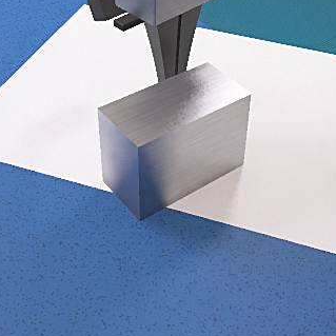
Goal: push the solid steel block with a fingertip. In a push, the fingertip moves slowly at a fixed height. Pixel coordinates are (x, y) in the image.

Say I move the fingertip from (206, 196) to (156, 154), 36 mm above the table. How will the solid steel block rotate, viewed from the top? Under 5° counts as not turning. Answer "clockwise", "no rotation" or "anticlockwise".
clockwise
